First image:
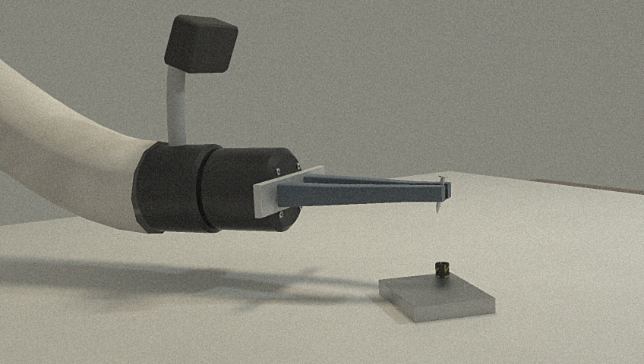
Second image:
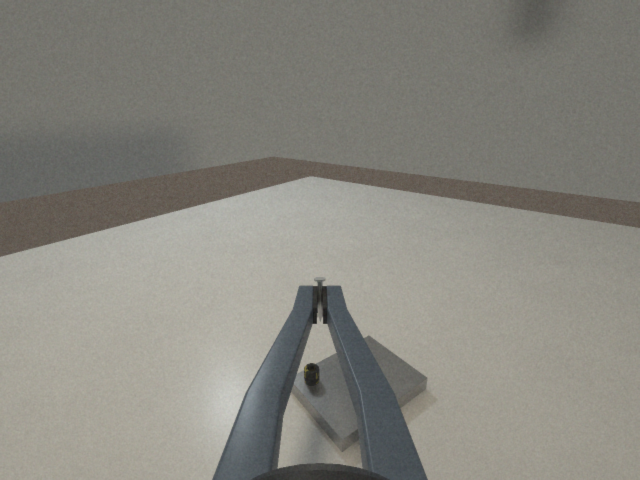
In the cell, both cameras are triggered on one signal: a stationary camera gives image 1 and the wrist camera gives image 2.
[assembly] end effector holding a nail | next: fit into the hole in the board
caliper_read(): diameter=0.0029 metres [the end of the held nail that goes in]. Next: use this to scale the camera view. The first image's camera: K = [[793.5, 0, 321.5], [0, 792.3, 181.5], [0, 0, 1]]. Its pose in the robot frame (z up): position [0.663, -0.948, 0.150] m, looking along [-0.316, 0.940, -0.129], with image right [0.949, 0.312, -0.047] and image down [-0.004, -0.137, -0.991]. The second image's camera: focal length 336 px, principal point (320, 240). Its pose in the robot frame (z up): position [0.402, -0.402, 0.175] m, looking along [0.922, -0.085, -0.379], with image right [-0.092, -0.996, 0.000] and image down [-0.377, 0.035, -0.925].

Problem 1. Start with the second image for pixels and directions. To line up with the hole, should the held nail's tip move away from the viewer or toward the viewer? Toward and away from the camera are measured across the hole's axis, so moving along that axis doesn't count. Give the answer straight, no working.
away
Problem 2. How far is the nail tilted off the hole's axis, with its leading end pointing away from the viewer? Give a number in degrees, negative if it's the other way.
-11
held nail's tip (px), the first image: (436, 213)
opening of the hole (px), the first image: (442, 263)
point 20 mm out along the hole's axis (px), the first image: (441, 234)
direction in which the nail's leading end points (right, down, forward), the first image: [-0.14, 0.97, 0.19]
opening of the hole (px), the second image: (311, 368)
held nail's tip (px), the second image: (320, 321)
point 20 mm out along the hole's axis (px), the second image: (311, 342)
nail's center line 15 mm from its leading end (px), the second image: (320, 297)
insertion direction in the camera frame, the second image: [0.00, 0.93, 0.38]
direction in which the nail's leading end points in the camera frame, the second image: [0.01, 0.98, 0.19]
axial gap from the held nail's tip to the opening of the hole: 35.8 mm
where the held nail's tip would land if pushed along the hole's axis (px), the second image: (320, 369)
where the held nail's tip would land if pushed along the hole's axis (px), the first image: (438, 264)
